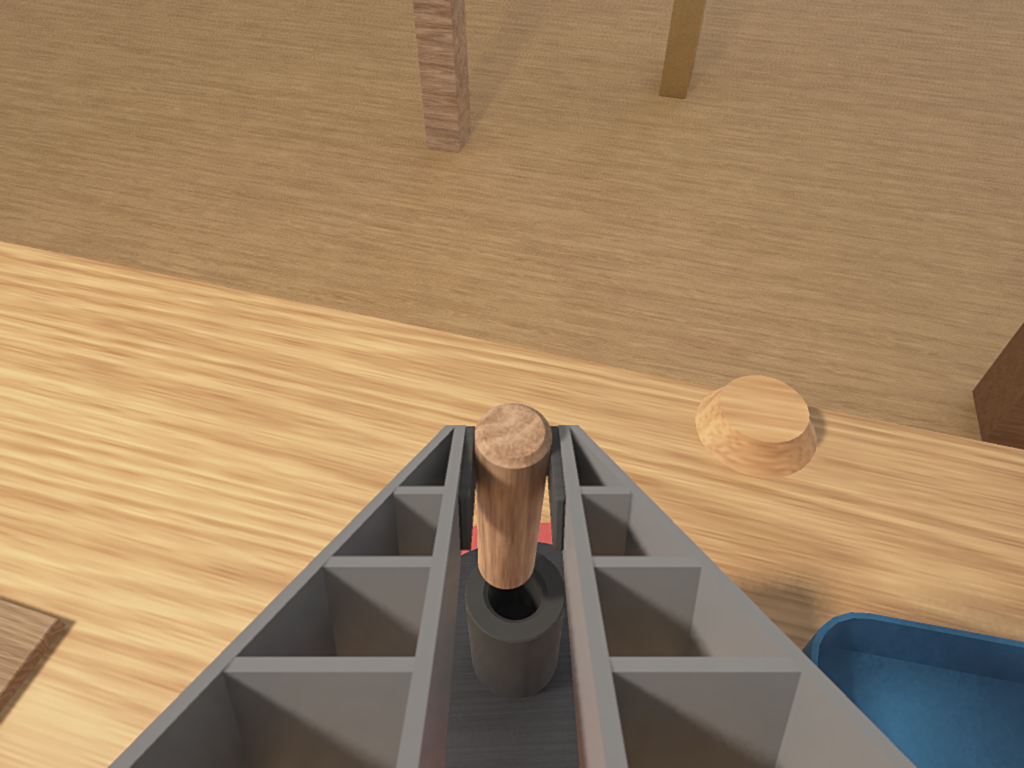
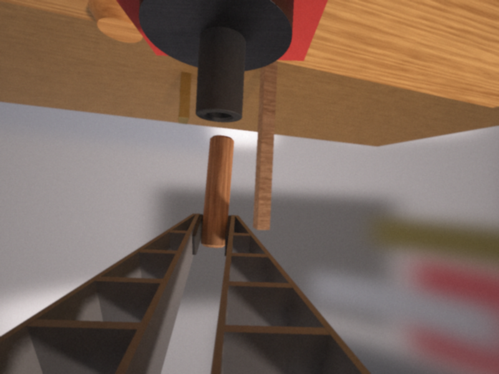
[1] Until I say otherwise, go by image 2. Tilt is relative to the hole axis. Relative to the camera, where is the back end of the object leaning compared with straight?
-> Toward the camera

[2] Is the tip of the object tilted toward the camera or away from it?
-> away

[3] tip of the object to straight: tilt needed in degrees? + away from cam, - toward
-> -5°

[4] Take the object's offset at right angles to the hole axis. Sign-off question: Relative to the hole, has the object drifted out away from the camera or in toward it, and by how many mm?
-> Out away from the camera, 1.6 mm

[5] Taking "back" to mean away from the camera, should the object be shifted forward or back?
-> forward

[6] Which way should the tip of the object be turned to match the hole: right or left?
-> Left

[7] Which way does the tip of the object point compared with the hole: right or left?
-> Right

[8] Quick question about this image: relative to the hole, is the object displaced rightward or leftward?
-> It's displaced rightward.

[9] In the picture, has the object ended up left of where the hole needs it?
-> No

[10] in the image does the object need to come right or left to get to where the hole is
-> left
